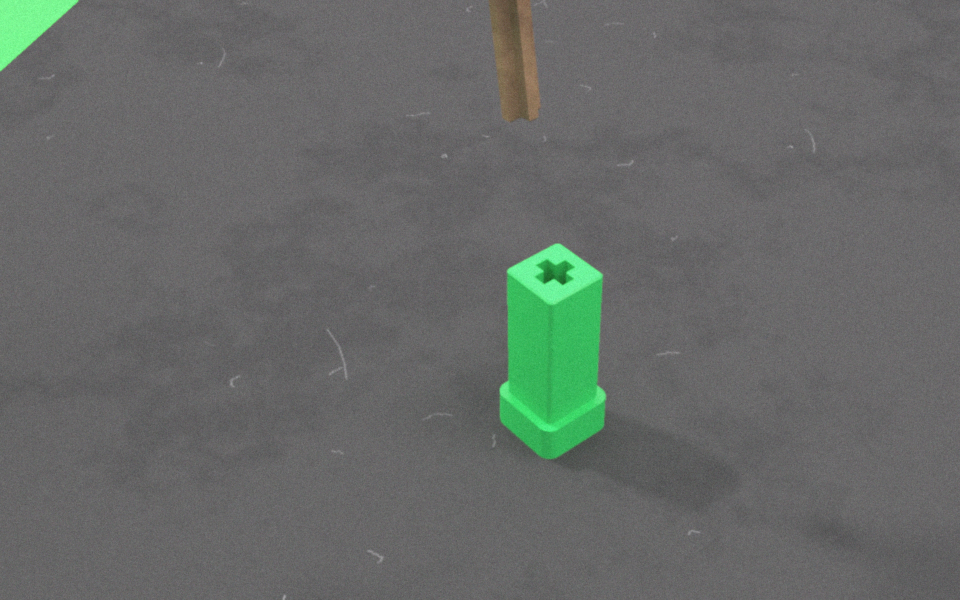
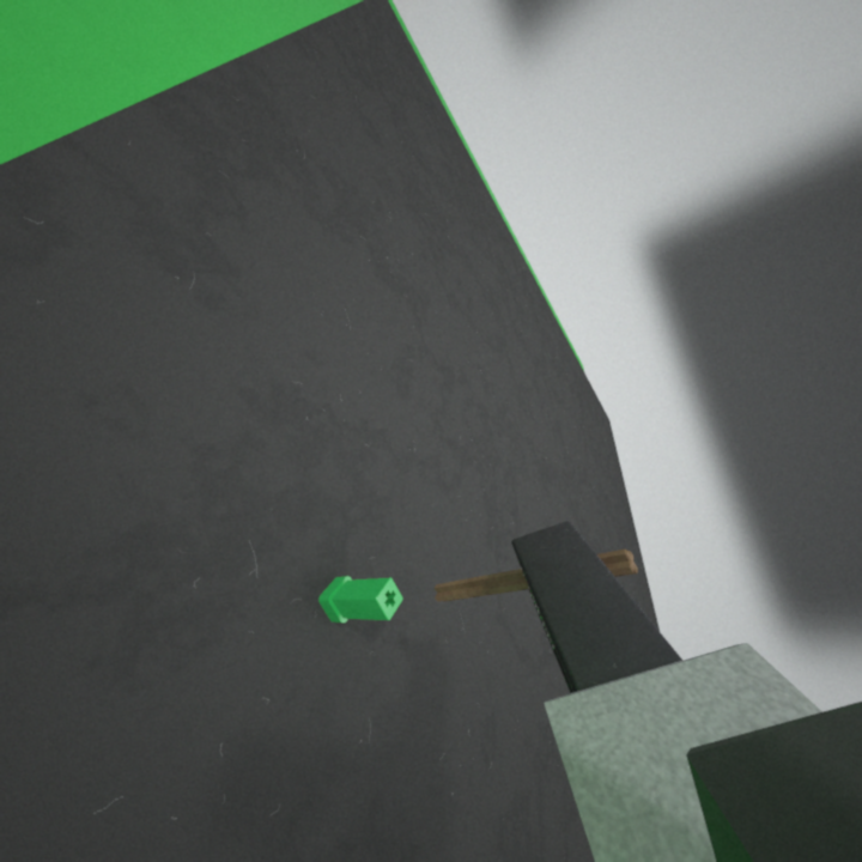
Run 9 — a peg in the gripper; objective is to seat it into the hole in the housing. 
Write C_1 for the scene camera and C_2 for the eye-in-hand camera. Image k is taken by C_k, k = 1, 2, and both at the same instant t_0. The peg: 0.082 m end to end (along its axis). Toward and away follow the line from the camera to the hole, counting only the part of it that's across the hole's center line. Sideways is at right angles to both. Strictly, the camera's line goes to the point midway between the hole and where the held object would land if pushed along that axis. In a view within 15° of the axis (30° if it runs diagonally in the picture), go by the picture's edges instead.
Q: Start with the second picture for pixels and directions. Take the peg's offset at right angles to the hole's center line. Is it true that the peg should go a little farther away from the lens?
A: Yes
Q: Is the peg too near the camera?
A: Yes
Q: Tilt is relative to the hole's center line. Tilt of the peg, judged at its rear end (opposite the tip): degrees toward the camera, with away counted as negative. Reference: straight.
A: 5.9°
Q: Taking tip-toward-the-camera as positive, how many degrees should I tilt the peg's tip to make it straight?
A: 5.9 degrees
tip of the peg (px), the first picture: [521, 115]
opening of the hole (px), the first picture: [554, 272]
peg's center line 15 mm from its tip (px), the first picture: [513, 41]
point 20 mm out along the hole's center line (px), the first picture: [556, 193]
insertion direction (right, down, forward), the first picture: [0.02, 0.76, 0.65]
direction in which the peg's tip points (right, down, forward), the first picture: [0.12, 0.82, 0.56]
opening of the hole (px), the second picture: [390, 598]
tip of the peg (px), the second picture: [438, 593]
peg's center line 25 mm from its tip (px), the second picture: [484, 585]
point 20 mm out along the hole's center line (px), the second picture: [420, 598]
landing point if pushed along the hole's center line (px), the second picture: [380, 594]
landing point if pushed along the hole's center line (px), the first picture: [522, 264]
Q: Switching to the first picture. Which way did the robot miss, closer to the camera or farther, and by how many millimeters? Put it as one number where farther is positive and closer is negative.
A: +2.5 mm
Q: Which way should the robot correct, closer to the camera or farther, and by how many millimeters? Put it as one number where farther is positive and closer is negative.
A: -2.5 mm
